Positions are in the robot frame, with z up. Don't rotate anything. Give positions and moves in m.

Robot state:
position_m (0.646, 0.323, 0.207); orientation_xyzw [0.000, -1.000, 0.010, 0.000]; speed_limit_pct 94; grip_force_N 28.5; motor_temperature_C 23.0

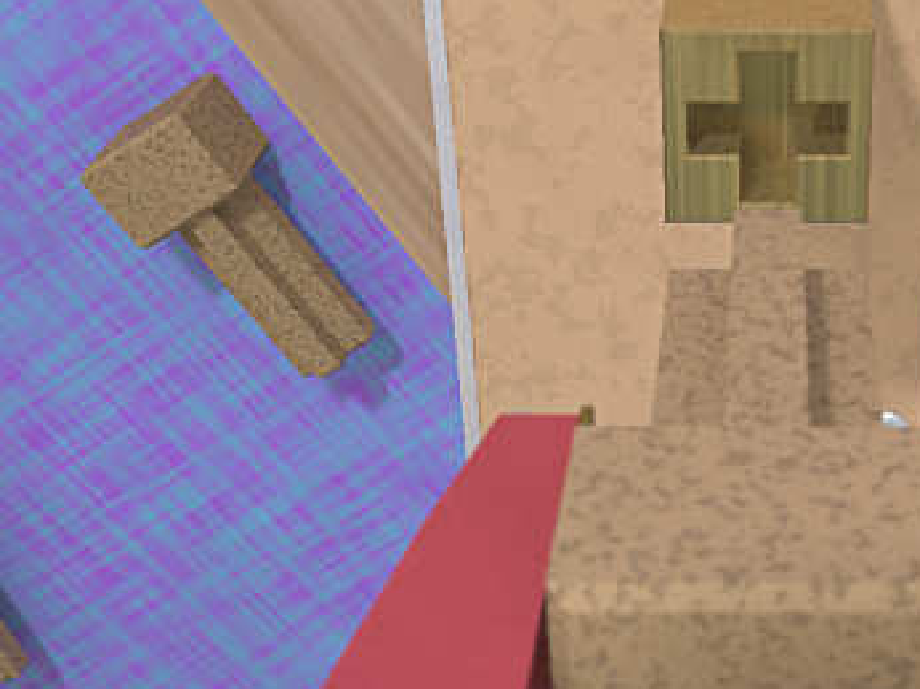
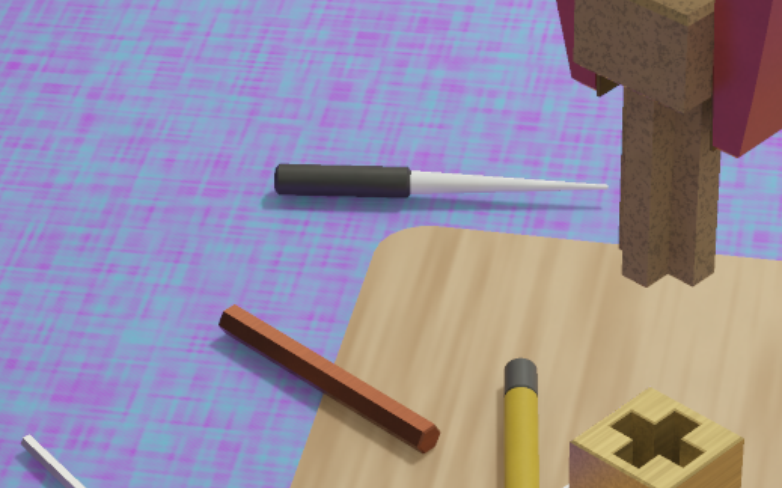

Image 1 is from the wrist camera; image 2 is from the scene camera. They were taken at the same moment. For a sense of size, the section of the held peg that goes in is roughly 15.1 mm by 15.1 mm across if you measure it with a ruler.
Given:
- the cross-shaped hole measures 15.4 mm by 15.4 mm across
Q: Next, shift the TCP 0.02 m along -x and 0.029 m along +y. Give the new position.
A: (0.626, 0.352, 0.207)

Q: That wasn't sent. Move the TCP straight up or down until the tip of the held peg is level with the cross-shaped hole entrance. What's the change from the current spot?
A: (0.000, 0.000, -0.035)
